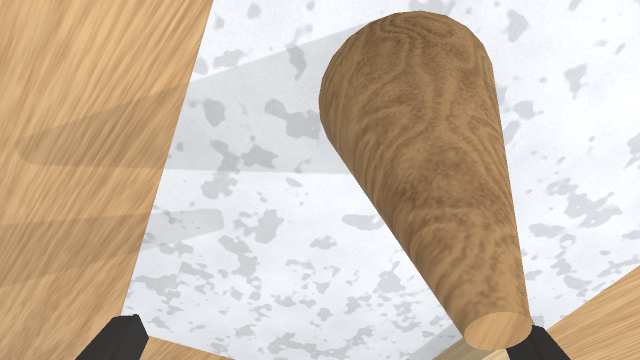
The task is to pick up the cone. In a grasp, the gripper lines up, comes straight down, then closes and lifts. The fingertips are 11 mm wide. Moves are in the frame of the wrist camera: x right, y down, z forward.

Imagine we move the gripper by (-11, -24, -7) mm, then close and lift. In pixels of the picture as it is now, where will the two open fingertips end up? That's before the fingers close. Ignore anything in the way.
(87, 239) and (478, 246)

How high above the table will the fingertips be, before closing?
62 mm

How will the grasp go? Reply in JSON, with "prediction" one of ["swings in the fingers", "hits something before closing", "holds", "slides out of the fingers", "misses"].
{"prediction": "hits something before closing"}

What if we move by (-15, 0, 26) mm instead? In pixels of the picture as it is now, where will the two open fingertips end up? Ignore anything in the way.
(136, 295) and (425, 302)

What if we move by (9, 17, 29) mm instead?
(209, 341) and (493, 348)
